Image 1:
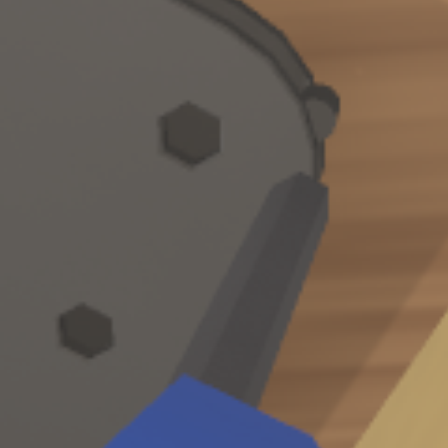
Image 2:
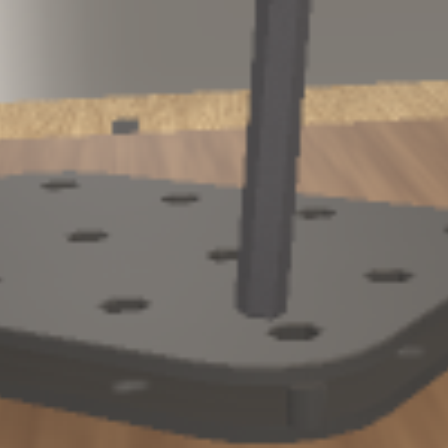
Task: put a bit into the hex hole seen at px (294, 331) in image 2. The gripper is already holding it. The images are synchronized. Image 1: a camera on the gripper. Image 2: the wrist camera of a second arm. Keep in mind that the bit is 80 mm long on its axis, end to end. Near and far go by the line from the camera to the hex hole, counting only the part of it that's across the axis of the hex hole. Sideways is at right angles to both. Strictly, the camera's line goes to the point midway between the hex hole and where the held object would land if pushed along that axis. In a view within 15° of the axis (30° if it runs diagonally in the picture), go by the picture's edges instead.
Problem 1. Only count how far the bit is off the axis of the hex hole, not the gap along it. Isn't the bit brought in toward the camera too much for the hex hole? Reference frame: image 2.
Yes
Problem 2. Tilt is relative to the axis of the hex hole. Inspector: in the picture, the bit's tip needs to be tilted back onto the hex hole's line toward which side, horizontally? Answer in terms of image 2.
Right
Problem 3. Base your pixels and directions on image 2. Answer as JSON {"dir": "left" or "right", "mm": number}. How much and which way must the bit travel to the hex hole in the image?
{"dir": "right", "mm": 4.5}
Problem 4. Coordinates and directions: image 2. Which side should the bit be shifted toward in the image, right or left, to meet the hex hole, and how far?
Right, 4.5 mm
